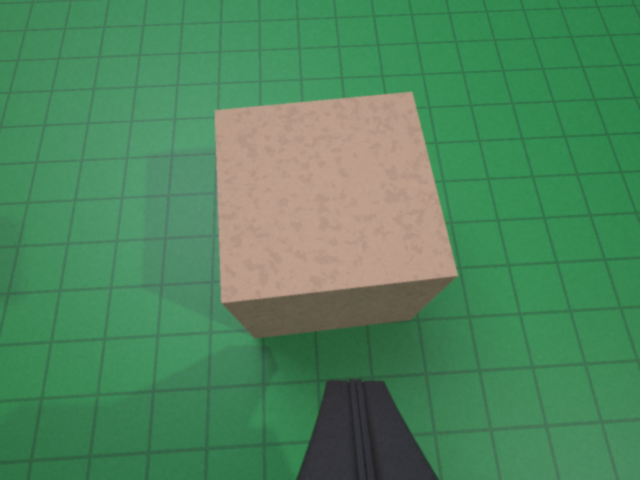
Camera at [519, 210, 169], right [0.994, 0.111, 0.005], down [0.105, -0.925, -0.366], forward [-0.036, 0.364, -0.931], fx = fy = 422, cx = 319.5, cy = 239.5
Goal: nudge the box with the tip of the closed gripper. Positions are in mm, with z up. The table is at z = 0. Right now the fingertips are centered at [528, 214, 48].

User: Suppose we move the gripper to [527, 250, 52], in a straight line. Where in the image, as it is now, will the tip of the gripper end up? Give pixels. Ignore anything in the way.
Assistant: [360, 261]

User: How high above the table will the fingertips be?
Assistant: 52 mm

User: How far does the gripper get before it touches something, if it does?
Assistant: About 22 mm

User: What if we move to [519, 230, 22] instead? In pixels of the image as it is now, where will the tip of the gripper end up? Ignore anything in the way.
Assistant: [327, 341]

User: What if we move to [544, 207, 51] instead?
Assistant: [414, 427]

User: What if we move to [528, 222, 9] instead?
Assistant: [347, 372]

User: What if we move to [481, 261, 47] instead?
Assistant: [219, 219]
